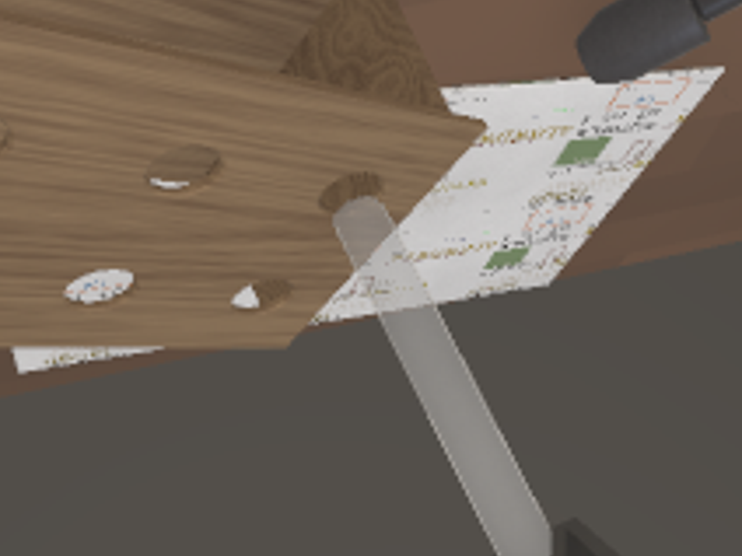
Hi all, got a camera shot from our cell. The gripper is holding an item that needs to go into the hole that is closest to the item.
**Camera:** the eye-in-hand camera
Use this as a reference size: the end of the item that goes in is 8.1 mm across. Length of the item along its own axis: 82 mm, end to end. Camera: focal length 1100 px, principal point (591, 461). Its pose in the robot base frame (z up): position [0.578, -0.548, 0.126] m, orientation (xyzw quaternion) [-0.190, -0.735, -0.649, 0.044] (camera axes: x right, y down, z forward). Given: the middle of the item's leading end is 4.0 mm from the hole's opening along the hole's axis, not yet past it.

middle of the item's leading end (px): (357, 212)
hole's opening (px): (351, 195)
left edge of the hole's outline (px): (321, 207)
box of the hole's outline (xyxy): [320, 174, 382, 215]
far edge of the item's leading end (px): (362, 223)
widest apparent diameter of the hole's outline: 66 px
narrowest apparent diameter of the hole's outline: 36 px
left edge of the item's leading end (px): (335, 222)
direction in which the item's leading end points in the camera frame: [-0.46, -0.85, 0.25]
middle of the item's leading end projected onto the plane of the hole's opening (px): (347, 190)
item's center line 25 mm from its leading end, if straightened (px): (420, 352)
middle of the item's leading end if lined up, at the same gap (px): (361, 216)
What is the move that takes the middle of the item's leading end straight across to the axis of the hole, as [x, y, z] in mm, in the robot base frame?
[0.1, 1.6, 0.1]
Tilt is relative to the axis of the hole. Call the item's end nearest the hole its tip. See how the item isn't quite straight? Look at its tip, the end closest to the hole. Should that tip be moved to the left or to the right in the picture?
Right
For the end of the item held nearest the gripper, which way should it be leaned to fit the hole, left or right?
left
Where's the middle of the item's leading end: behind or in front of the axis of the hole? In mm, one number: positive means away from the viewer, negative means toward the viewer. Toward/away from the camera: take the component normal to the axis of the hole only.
-1.6
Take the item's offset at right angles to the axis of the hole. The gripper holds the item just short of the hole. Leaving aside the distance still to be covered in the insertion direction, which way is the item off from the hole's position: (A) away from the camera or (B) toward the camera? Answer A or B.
B
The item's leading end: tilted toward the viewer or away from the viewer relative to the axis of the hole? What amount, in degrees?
0°
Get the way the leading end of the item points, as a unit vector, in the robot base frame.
[0.18, 0.07, -0.98]
